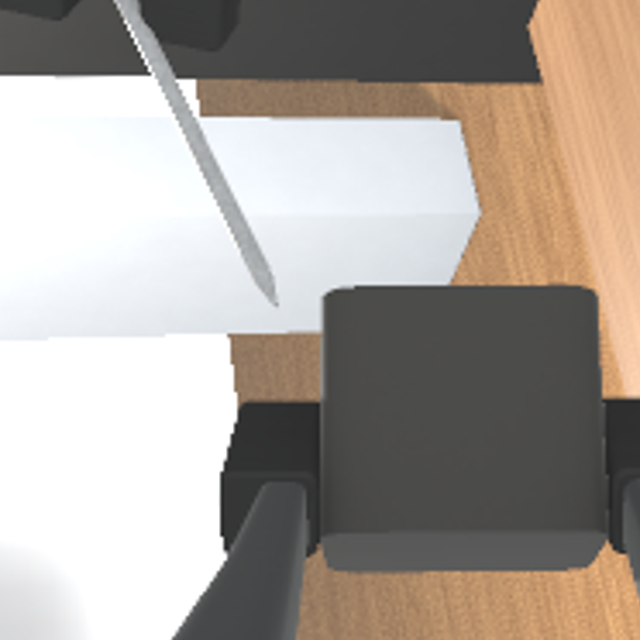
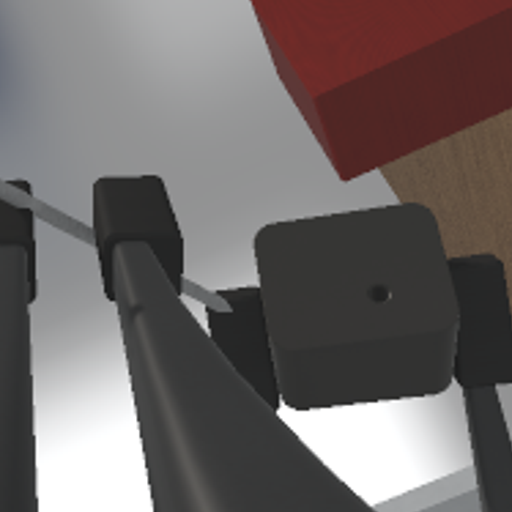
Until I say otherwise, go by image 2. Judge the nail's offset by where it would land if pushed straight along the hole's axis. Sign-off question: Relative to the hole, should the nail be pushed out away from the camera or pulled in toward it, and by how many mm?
Out away from the camera, 0.9 mm
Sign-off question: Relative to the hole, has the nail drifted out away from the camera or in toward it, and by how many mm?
In toward the camera, 0.9 mm
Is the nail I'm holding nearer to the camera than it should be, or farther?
It's nearer than it should be.
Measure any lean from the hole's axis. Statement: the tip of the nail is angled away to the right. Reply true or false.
true
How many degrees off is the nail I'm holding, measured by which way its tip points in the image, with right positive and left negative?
25°
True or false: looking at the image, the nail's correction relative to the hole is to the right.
True
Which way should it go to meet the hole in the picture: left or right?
Right
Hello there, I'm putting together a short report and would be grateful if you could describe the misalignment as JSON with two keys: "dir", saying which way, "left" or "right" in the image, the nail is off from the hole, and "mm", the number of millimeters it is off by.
{"dir": "left", "mm": 22.3}
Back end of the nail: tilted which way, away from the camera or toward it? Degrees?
Toward the camera, 5°
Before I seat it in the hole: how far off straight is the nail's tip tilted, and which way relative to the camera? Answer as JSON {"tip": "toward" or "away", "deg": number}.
{"tip": "away", "deg": 5}
